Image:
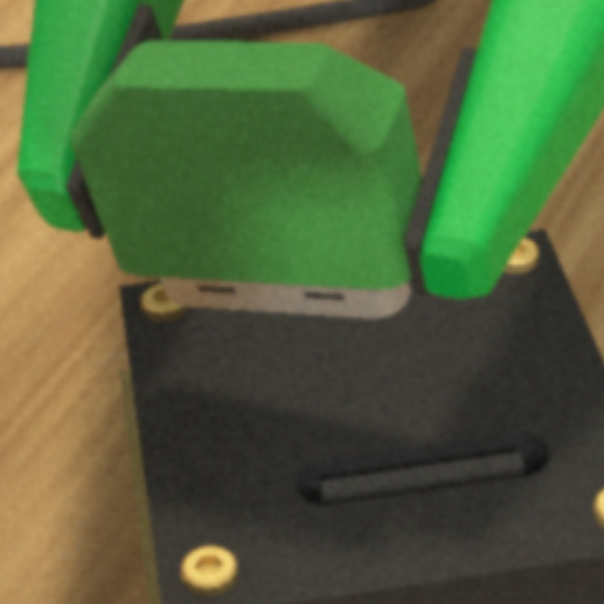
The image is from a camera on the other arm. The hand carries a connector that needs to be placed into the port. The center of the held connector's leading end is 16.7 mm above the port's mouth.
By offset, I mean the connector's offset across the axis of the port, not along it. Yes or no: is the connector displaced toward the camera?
No

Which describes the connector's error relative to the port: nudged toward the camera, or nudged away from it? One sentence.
It's nudged away from the camera.

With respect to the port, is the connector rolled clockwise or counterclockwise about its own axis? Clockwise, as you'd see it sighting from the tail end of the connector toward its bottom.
Clockwise

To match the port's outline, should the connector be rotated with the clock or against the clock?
against

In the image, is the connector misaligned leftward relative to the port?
Yes

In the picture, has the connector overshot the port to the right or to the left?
It has overshot to the left.

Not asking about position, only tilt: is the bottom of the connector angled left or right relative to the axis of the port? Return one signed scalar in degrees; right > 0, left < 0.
9.4

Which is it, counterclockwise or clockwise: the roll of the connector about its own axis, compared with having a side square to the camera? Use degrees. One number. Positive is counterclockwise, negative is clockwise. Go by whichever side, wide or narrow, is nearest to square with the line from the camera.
-29.0

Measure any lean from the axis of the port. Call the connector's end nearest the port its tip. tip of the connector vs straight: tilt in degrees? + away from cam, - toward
+2.2°

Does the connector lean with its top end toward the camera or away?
toward

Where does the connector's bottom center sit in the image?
[285, 292]

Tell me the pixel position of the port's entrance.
[422, 468]

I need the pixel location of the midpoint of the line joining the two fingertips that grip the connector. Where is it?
[245, 243]

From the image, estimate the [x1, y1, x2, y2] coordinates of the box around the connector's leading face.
[159, 264, 416, 321]

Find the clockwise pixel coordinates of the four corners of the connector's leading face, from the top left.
[181, 264], [416, 278], [398, 321], [159, 305]

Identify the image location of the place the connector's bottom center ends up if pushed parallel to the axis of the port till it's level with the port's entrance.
[292, 403]

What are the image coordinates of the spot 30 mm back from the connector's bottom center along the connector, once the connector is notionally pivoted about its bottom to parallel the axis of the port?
[270, 55]

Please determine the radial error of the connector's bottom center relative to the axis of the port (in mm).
18.5 mm
